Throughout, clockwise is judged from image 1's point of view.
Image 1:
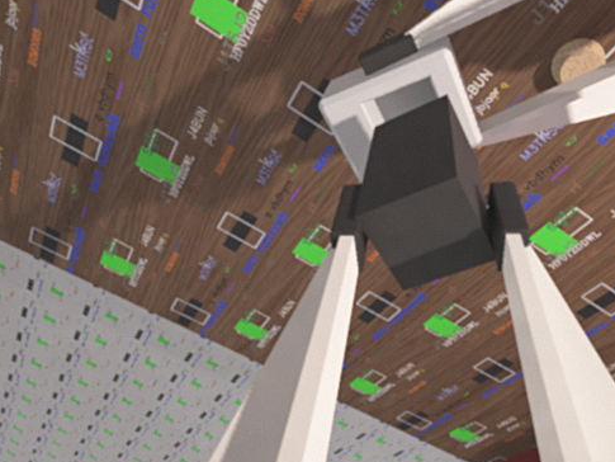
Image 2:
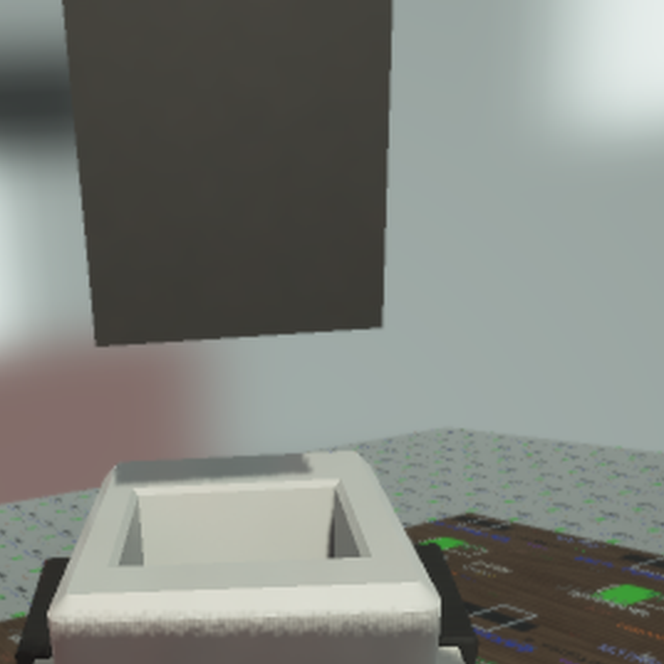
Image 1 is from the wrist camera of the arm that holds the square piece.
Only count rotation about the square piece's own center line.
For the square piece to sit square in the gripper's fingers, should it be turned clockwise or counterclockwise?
Clockwise

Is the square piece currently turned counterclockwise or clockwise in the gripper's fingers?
Counterclockwise
